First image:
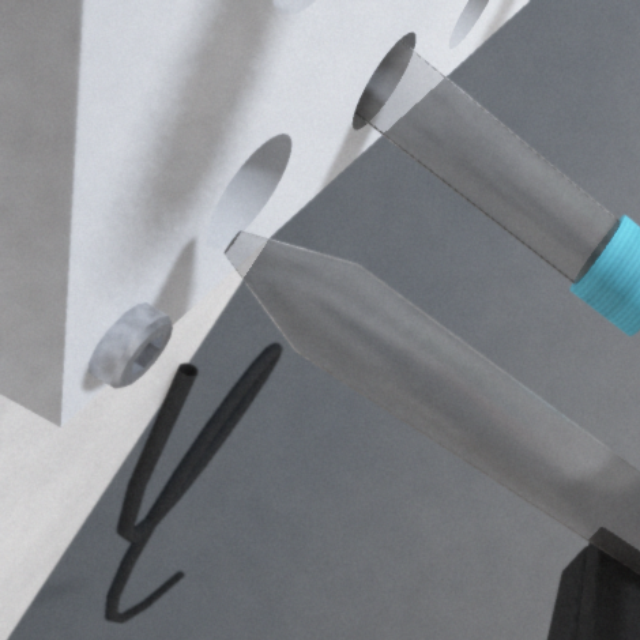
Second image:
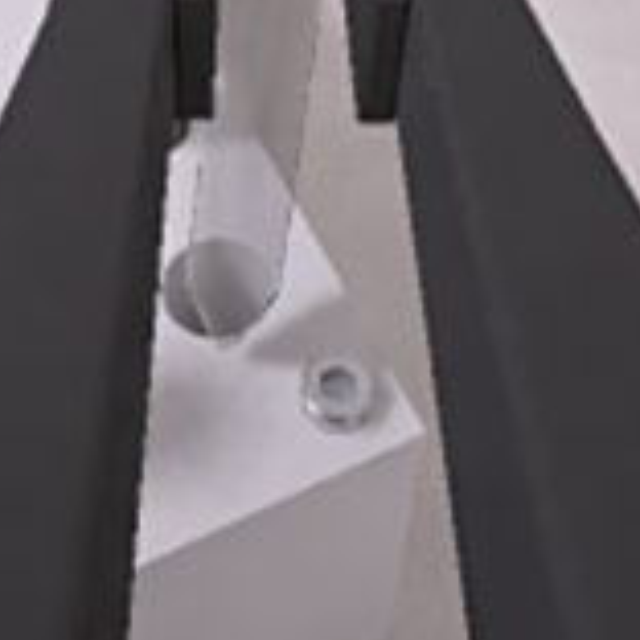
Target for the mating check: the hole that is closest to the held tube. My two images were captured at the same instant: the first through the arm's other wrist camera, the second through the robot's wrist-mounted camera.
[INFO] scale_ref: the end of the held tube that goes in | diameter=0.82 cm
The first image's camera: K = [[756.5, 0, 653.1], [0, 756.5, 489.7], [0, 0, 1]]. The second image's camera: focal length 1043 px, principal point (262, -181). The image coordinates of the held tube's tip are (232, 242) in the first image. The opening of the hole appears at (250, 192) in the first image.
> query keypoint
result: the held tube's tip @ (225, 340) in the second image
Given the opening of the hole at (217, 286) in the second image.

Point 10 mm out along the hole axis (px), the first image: (365, 273)
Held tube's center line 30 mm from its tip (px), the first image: (558, 467)
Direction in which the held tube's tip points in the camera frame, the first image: [-0.72, -0.52, -0.46]
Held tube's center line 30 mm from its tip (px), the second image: (261, 54)
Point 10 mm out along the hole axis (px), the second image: (218, 214)
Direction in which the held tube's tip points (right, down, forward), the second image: [-0.11, 0.92, 0.38]
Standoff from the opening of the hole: 2.5 mm
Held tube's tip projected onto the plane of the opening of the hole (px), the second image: (225, 357)
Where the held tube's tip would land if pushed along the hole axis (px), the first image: (199, 219)
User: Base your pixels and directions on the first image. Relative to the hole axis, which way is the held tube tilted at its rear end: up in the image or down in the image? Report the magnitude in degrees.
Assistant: Down, 1 degree
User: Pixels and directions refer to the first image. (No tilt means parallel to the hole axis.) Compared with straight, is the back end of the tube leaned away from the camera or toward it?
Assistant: Away from the camera
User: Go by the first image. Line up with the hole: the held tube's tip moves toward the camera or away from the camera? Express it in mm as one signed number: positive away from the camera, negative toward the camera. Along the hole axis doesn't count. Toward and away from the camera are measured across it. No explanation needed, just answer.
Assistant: 6.0
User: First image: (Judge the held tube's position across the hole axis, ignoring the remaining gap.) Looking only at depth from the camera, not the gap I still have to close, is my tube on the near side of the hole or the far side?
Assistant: It's on the near side.
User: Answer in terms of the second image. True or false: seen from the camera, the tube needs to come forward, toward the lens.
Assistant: False
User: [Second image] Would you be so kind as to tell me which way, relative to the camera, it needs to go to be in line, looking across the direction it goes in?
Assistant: Away from the camera
